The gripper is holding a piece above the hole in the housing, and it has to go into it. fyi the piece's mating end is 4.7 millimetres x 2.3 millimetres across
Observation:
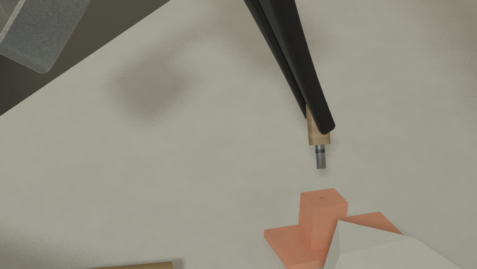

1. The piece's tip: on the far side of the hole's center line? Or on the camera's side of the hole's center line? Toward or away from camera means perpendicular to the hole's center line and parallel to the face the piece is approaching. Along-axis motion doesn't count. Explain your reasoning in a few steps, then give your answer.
Tip at [321, 168], hole at [324, 197]
Gap along the axis ≈ 13.6 mm
Pushed straight in, it lands at [319, 192]
Its miss has a component of 4.4 px away from the camera
Scale that way ≈ 0.95 px/mm
Offset = 4.4 / 0.95 = 4.6 mm
So: Far side
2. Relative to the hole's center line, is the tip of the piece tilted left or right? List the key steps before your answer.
Tip at [321, 168]
10 mm back along its center line: [320, 148]
If it were straight, that would be at [323, 150]
The difference has a component of 3.2 px left
At about 2.05 px/mm, that's 3.2 / 2.05 = 1.6 mm
Its upper end leans asin(1.6 / 10) = 9° that way, so its tip points right
So: Right
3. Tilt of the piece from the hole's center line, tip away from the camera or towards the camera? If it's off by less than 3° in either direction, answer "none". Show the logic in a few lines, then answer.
If it were straight, the piece would be seen about 64° from end-on
It's seen about 84° from end-on
Its upper end leans 84 - 64 = 20° away from the camera, so its tip points towards the camera
So: Towards
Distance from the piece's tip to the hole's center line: 5.2 mm
